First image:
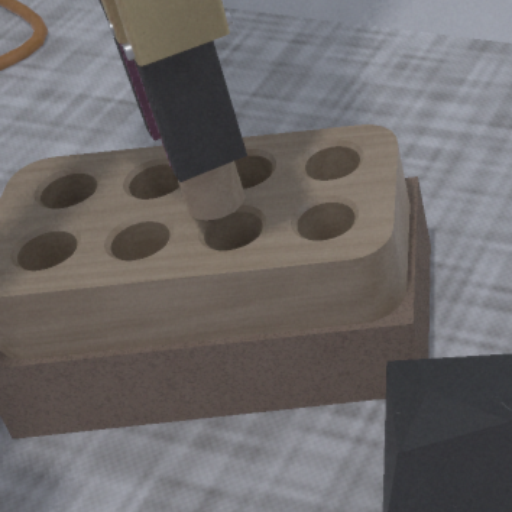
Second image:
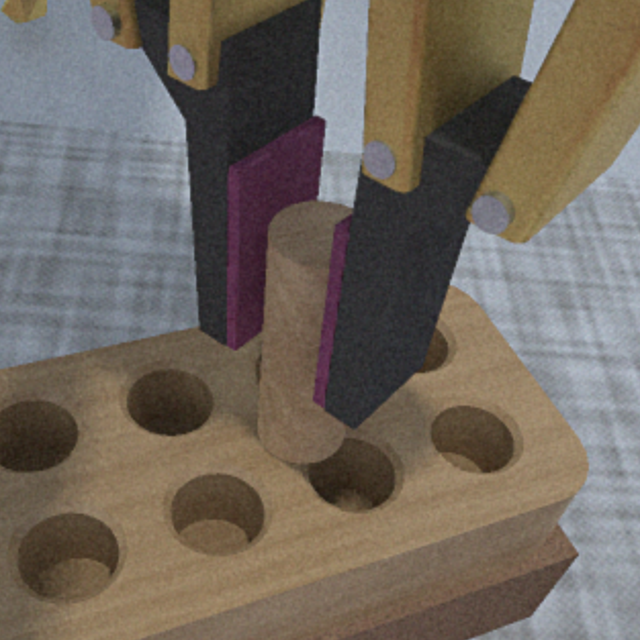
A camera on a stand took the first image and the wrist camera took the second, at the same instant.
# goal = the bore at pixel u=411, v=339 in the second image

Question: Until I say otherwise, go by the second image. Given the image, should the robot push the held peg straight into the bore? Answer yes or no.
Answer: No. Swing the held peg's top 4° right, pivoting on its bottom. Shift the held peg 16.9 mm right and 33.0 mm away from the camera. Then guide it straight in.

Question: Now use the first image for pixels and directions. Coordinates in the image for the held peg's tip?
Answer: (216, 202)

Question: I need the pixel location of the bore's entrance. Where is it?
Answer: (331, 159)

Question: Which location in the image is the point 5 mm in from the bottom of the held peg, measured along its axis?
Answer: (212, 189)

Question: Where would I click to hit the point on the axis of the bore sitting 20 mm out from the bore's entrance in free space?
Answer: (319, 108)

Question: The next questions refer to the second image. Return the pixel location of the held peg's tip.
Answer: (301, 429)

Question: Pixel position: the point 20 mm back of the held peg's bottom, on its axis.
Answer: (309, 356)

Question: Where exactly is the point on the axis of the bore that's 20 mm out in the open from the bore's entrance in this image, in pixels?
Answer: (434, 269)

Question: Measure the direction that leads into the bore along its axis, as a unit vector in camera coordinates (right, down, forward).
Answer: [-0.11, 0.60, 0.79]

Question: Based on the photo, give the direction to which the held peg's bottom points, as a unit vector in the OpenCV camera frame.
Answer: [-0.05, 0.64, 0.77]

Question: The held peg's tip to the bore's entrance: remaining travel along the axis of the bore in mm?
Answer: 0.7 mm

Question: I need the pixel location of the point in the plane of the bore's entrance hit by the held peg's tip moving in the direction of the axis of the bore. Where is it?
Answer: (300, 431)

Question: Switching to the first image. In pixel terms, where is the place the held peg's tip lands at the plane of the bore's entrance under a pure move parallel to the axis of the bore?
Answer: (217, 204)

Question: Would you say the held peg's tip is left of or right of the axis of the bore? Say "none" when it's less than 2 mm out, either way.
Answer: left

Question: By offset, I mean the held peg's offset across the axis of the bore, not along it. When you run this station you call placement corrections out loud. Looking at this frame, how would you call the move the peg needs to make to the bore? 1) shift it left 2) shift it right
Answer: 2
